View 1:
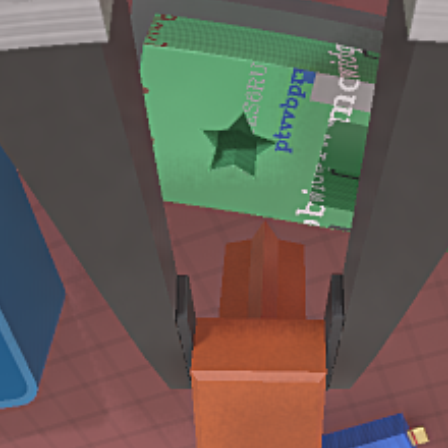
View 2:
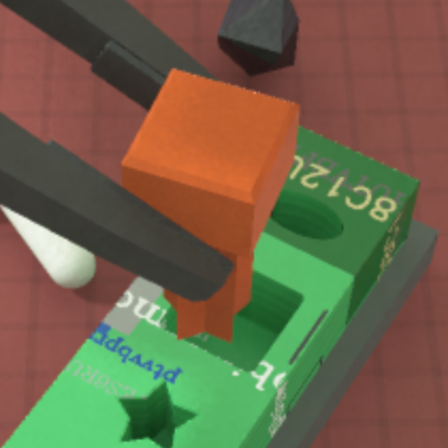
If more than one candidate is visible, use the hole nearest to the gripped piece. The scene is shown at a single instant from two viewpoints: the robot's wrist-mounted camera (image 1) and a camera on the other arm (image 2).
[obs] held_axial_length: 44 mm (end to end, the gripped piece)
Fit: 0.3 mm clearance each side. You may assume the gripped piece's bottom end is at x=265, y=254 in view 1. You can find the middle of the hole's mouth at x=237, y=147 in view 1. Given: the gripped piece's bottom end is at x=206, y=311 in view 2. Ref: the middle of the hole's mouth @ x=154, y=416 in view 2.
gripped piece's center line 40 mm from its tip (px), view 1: x=259, y=406
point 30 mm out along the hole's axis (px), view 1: x=229, y=225
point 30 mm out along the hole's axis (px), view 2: x=151, y=324
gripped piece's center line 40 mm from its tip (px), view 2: x=211, y=147
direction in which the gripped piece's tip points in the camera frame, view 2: [0.00, 0.53, 0.85]
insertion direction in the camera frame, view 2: [0.00, 0.52, 0.85]
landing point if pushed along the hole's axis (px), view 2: x=203, y=400
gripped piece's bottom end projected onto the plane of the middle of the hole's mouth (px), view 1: x=268, y=176
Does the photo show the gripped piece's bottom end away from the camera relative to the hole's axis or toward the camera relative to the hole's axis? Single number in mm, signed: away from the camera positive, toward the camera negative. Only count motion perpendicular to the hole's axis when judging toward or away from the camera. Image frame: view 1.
6.6
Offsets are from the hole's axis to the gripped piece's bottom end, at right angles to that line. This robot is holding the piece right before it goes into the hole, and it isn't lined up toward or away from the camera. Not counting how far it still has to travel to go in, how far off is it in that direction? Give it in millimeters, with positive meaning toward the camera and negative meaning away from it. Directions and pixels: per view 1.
-6.6 mm
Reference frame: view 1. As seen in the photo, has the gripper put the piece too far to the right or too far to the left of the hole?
It has put it too far to the right.
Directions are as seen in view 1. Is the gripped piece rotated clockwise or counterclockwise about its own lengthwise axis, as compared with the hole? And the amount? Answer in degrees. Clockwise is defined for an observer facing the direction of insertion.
counterclockwise, 11°
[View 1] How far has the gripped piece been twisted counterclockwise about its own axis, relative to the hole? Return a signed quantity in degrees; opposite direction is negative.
11
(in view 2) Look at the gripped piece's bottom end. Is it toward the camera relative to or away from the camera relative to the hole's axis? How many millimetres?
away, 3.4 mm
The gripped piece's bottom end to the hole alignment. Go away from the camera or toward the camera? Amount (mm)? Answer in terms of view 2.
toward, 3.4 mm
